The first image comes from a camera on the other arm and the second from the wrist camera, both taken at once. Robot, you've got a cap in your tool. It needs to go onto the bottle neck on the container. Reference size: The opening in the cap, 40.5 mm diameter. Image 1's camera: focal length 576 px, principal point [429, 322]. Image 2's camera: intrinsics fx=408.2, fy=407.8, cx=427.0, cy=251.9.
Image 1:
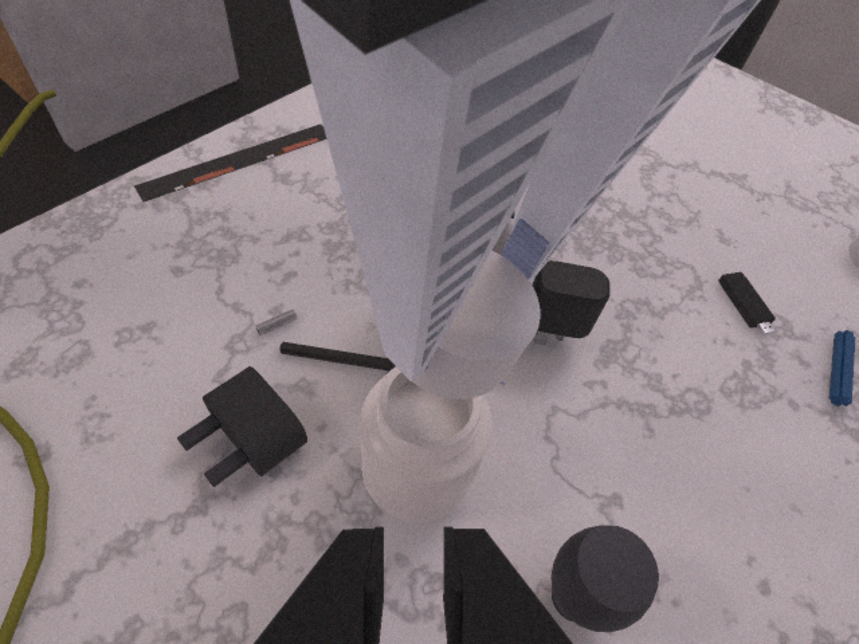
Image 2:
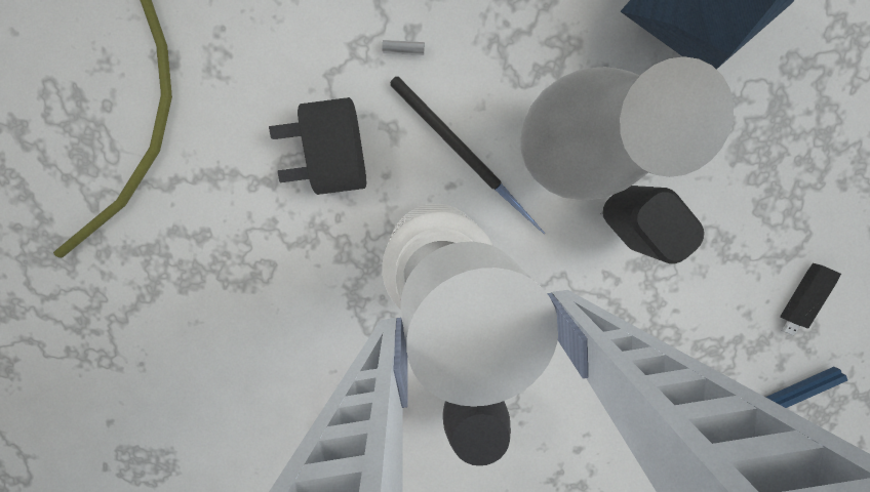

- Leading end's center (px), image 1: [450, 341]
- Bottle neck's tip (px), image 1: [430, 400]
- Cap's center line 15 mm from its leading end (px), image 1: [463, 316]
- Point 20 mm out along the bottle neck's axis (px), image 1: [435, 373]
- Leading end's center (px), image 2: [464, 303]
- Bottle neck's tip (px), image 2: [442, 279]
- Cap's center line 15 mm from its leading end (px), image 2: [475, 323]
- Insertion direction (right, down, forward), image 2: [-0.02, -0.20, 0.98]
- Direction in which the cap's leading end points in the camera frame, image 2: [-0.13, -0.30, 0.94]
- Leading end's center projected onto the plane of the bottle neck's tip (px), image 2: [455, 276]
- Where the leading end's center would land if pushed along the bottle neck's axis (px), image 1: [440, 390]

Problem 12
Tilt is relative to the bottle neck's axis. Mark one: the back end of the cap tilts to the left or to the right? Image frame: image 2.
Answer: right

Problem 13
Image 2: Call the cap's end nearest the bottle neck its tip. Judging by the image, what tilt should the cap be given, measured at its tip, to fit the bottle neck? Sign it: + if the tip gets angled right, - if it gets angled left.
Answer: 4°

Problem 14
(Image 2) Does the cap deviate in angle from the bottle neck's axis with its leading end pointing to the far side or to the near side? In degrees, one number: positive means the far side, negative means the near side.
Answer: -8

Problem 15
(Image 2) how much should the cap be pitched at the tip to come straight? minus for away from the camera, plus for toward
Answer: -8°
